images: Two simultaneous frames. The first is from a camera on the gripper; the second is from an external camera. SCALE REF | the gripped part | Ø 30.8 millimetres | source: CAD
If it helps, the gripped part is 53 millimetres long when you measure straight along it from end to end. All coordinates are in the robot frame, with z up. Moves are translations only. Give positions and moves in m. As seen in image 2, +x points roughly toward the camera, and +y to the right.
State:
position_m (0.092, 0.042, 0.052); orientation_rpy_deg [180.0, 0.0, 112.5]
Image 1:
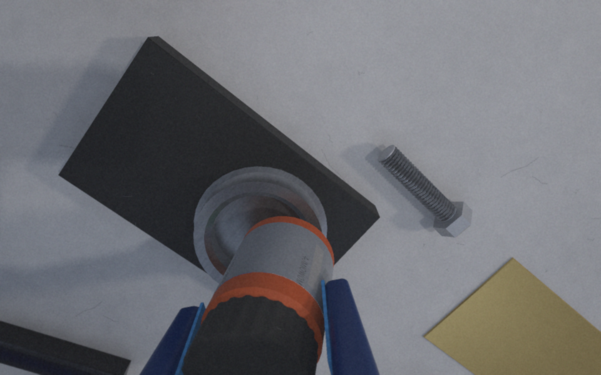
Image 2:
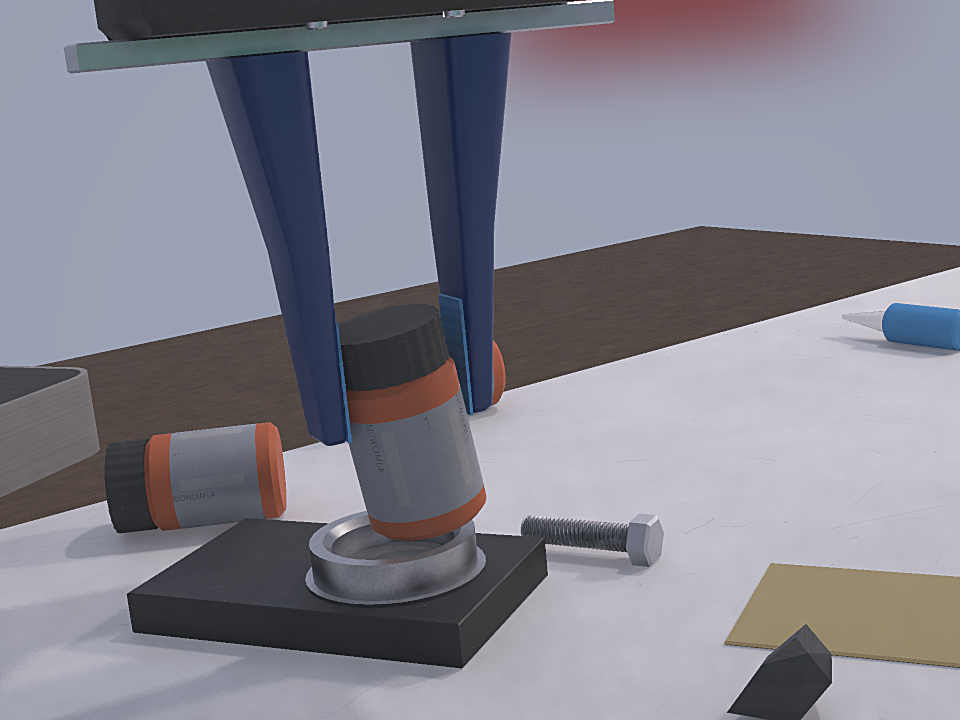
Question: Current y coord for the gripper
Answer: 0.042
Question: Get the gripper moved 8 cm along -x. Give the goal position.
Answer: (0.012, 0.042, 0.052)
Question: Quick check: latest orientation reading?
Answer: [180.0, 0.0, 112.5]
